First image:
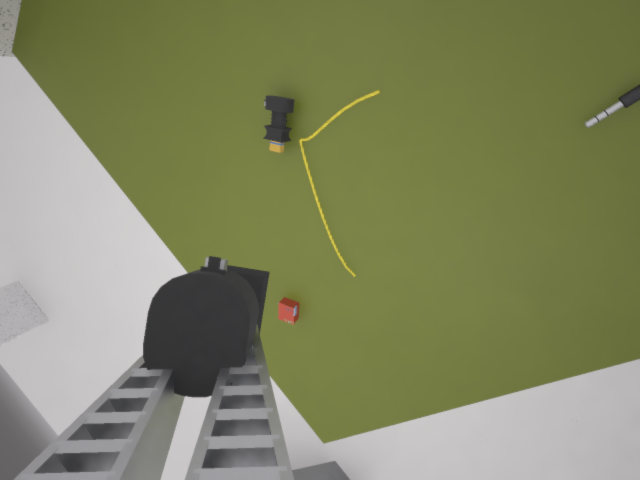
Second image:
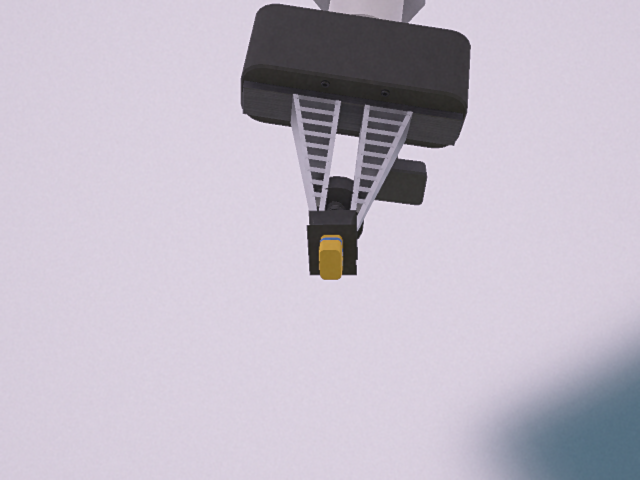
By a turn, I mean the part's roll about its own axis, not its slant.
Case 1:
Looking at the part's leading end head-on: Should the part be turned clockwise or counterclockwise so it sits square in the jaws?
Clockwise

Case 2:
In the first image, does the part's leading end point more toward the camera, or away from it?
Away
